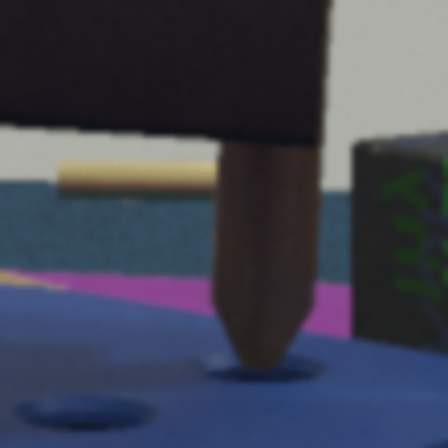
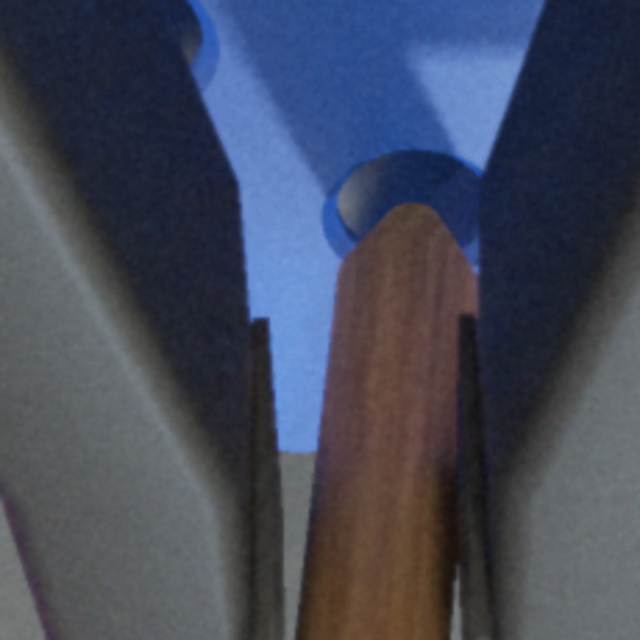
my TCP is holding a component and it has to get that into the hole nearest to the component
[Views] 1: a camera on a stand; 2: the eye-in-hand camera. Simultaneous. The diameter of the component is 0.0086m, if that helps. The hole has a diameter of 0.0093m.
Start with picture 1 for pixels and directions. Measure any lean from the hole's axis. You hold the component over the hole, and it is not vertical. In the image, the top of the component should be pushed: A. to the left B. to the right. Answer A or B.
A
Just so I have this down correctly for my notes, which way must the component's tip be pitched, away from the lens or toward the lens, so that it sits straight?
Toward
